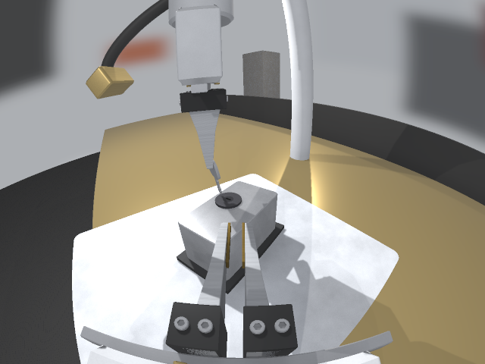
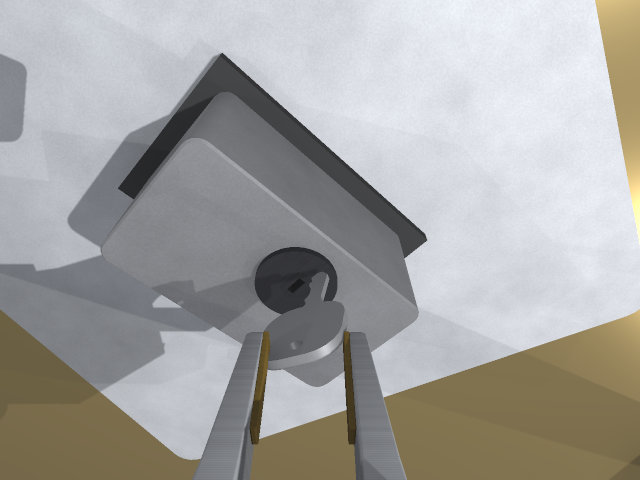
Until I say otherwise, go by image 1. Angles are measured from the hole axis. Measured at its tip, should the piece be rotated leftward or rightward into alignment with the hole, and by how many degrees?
Leftward, 10°
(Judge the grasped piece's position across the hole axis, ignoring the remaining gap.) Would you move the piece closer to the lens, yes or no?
Yes
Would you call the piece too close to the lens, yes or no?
No
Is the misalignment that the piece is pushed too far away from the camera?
Yes
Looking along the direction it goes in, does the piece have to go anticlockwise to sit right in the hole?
Yes
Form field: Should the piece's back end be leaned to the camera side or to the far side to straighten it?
The back end should be leaned 9° to the far side.
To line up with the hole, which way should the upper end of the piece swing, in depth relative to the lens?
Away from the lens
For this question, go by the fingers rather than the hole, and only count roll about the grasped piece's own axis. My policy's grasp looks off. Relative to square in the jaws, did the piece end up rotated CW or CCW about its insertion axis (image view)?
CCW
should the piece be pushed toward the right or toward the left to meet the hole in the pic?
toward the right
